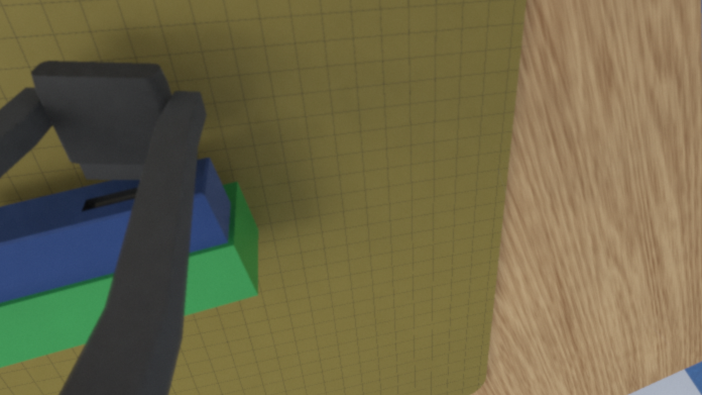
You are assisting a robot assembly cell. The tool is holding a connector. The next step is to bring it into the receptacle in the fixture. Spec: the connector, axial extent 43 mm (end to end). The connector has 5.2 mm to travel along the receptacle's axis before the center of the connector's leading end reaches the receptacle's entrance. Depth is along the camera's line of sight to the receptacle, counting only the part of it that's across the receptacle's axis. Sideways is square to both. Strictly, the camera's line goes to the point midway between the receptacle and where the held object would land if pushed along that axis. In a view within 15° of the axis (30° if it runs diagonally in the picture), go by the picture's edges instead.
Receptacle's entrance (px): (132, 193)
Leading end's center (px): (137, 174)
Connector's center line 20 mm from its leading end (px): (120, 129)
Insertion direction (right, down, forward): [0.10, 0.80, 0.59]
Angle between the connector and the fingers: 90.0°
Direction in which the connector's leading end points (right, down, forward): [-0.07, 0.78, 0.62]
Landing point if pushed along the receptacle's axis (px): (144, 185)
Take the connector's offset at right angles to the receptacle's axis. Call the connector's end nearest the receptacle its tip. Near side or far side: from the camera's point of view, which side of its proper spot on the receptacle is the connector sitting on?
Far side
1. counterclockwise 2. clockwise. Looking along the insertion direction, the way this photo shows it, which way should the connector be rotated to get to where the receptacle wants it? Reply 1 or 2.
1
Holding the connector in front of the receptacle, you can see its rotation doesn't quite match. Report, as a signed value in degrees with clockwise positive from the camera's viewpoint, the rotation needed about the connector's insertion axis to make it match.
-12.9 degrees
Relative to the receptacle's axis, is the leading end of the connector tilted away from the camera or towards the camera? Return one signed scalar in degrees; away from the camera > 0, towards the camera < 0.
7.7
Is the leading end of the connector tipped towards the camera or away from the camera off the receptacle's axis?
Away
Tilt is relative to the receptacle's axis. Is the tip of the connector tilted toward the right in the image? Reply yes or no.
no
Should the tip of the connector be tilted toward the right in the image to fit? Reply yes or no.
yes
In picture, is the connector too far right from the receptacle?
Yes
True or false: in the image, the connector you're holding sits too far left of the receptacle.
False
